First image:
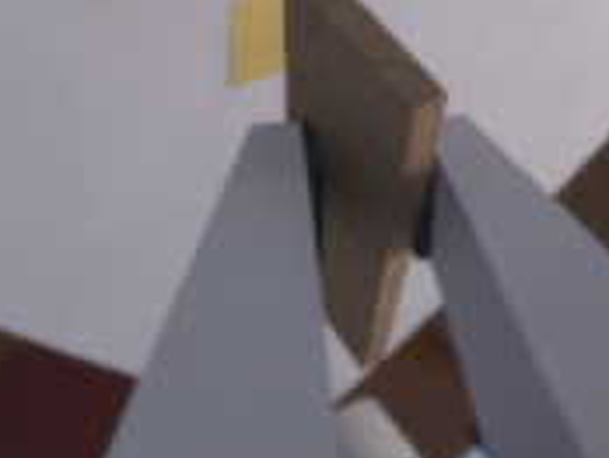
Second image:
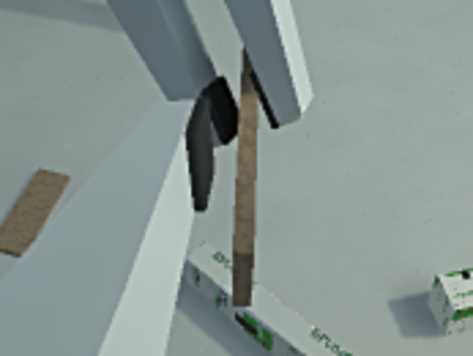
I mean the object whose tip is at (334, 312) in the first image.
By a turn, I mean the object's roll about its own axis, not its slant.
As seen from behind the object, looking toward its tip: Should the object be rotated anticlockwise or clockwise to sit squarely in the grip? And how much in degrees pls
30° clockwise

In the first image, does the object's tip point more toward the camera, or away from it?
away

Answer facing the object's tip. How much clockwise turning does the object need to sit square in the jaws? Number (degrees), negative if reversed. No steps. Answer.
-30

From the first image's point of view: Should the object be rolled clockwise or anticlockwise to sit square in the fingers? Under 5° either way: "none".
clockwise

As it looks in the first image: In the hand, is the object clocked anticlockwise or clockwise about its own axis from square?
anticlockwise
